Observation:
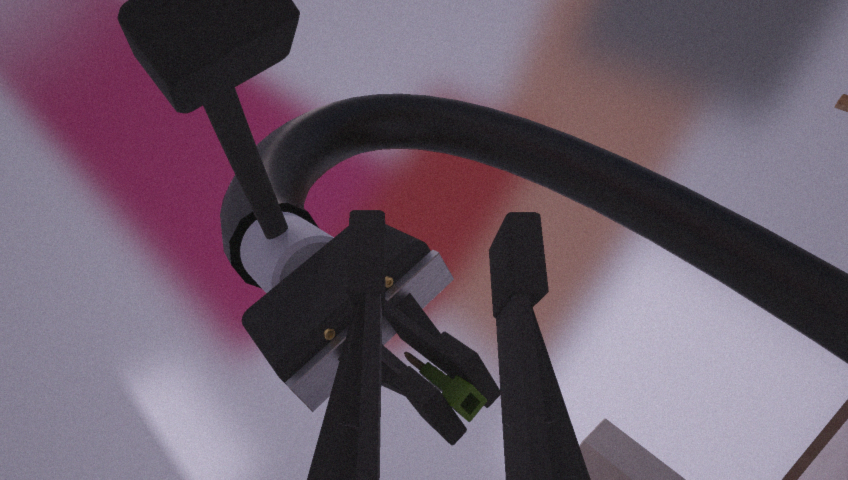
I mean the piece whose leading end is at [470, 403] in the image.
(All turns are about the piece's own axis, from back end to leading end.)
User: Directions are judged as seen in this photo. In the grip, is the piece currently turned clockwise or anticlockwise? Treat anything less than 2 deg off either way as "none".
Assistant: anticlockwise
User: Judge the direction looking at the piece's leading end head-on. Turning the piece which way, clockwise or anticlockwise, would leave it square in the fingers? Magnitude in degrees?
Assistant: clockwise, 6.1 deg
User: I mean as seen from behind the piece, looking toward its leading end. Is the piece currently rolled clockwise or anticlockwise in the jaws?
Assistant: clockwise
